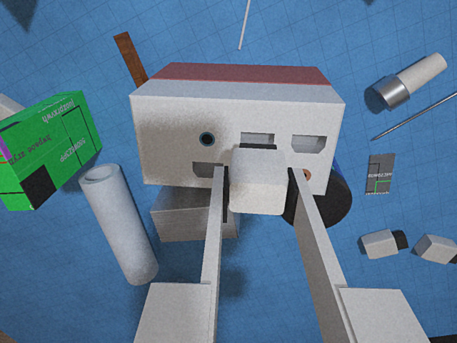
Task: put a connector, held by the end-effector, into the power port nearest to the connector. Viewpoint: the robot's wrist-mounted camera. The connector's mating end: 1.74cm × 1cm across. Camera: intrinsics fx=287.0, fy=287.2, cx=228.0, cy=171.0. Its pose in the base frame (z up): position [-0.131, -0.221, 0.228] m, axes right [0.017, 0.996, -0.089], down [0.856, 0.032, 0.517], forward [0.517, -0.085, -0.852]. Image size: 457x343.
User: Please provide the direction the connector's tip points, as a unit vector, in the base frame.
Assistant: [0.01, 0.00, -1.00]
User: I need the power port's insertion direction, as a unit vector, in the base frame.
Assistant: [0.00, 0.00, -1.00]
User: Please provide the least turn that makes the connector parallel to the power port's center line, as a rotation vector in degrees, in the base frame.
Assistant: [0, 1, 0]
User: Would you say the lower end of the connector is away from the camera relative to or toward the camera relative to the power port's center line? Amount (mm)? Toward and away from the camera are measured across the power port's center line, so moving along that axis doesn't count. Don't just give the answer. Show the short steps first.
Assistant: Tip at (257, 152), power port at (257, 141)
Gap along the axis ≈ 15.9 mm
Pushed straight in, it lands at (257, 139)
Its miss has a component of 2.8 px toward the camera
Scale that way ≈ 1.71 px/mm
Offset = 2.8 / 1.71 = 1.6 mm
Answer: Toward, 1.6 mm
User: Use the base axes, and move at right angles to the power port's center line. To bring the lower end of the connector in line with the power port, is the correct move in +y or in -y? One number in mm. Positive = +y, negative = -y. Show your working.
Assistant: Move right ≈ -0.2 mm, along [-0.03, 1.00, 0.00]
Move away from the camera ≈ 1.6 mm, along [1.00, 0.03, 0.00]
y: -0.2 × 1.0 + 1.6 × 0.03 = -0.2 mm
Answer: -0.2
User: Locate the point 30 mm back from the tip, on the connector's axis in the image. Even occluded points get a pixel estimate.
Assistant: (257, 187)
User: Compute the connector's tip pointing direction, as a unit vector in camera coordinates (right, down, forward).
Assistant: [0.09, -0.51, 0.86]
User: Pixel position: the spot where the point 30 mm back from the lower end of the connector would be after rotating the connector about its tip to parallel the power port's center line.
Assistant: (257, 187)
